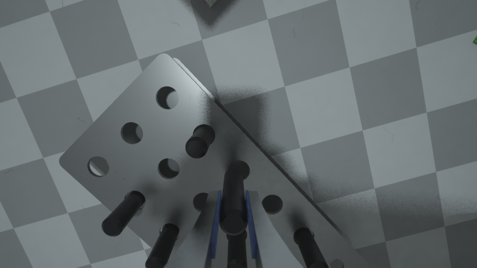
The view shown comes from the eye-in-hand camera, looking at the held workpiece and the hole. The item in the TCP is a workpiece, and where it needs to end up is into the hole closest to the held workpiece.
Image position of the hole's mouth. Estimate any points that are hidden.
(238, 170)

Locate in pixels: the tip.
(233, 176)

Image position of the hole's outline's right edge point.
(249, 170)

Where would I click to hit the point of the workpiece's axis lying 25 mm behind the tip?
(233, 194)

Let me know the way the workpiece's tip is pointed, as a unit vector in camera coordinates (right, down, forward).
[0.00, -0.15, 0.99]

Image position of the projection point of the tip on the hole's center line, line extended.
(239, 174)

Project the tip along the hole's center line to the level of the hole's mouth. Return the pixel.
(233, 172)

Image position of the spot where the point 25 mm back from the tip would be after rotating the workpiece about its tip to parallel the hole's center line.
(233, 196)

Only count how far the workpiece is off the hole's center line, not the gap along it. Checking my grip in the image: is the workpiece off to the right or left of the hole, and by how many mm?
Left, 3 mm

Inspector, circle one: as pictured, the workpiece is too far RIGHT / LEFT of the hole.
Left

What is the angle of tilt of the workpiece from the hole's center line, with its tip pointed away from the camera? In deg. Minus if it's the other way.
+2

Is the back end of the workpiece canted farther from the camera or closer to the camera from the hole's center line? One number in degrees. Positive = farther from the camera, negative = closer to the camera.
-2

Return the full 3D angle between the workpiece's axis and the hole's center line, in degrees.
2
